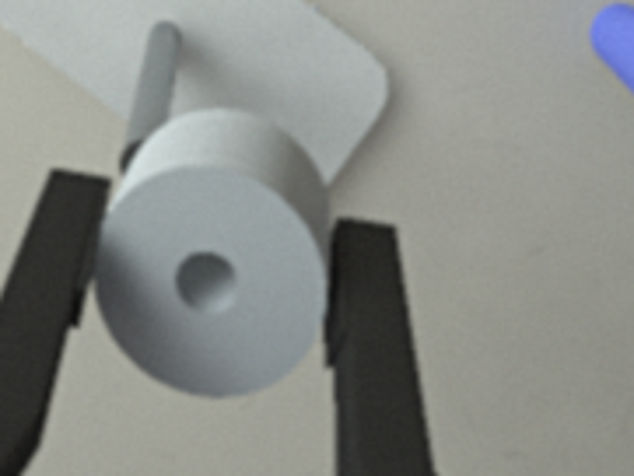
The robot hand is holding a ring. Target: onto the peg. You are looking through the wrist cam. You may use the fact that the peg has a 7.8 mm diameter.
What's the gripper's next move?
Tilt the ring's tail end 11 deg right and 6 deg toward the camera, pivoting on its leading end. Move the ring 14.0 mm left and 3.8 mm away from the camera. Then guide it straight on.
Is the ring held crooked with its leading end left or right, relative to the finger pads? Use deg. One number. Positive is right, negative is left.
+9
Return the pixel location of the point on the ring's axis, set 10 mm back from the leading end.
[212, 261]
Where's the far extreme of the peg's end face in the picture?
[139, 185]
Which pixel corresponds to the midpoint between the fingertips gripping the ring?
[220, 216]
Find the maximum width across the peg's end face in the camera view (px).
47 px
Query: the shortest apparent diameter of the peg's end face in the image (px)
44 px
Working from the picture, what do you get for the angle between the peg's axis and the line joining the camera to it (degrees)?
28 deg
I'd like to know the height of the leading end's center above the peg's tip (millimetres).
19.9 mm
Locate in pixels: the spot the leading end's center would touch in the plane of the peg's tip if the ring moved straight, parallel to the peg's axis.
[225, 142]
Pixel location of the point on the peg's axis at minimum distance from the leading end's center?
[128, 235]
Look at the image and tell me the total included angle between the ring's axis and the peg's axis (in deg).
12 deg
